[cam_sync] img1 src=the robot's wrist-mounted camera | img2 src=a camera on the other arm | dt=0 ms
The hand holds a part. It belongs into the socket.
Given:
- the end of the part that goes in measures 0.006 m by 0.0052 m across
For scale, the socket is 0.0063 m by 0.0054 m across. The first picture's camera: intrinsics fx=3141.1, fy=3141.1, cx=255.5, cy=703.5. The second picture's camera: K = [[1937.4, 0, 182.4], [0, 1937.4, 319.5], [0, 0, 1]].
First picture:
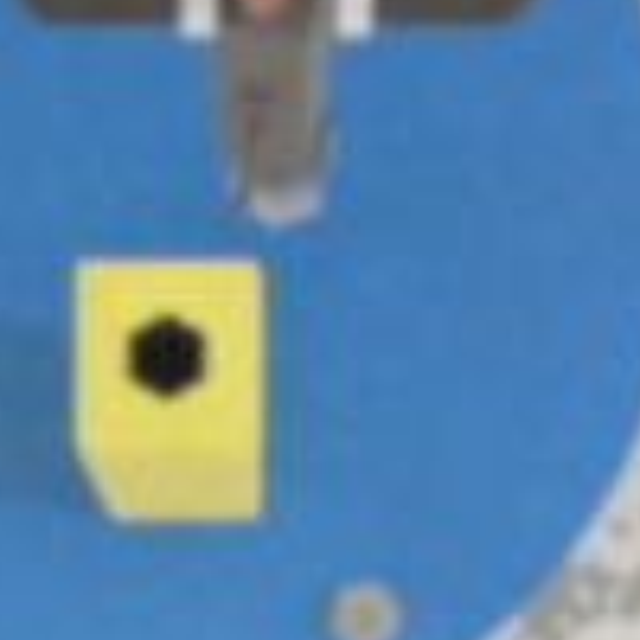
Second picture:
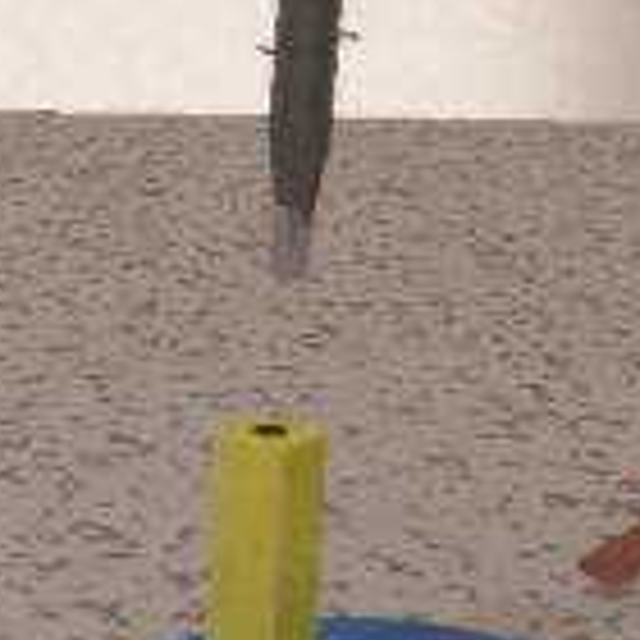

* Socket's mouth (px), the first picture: [166, 356]
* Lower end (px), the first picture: [280, 177]
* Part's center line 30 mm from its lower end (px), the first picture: [275, 40]
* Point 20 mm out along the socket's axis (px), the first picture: [157, 310]
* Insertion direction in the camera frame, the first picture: [0.00, 0.03, 1.00]
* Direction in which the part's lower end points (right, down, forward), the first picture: [0.02, 0.06, 1.00]
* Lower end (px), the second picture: [288, 275]
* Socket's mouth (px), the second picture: [270, 430]
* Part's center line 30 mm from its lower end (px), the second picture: [304, 62]
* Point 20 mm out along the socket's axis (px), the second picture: [276, 300]
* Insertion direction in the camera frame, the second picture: [-0.03, 0.96, 0.28]
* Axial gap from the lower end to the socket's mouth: 26.5 mm
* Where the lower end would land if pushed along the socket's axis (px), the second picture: [280, 453]
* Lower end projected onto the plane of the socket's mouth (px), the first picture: [277, 255]
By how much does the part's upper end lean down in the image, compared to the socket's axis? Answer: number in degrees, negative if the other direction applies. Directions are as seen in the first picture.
-1
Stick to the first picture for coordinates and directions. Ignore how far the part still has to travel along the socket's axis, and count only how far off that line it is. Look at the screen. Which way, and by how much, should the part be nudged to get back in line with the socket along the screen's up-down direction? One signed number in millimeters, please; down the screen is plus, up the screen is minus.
+6.8 mm
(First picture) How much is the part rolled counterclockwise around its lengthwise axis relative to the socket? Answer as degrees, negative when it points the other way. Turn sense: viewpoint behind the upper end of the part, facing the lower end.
-11
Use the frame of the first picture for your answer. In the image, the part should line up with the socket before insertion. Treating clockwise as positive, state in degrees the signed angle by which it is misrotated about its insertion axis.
+11°
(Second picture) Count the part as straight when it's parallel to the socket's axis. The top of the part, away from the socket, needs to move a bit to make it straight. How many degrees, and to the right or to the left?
2° to the left
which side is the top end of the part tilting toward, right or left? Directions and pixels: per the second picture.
right
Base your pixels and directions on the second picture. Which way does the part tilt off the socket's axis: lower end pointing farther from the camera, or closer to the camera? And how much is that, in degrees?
0°
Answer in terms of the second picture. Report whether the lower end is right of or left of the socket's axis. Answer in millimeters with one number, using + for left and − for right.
-1.6
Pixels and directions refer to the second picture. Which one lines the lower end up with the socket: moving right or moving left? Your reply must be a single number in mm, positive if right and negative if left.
-1.6
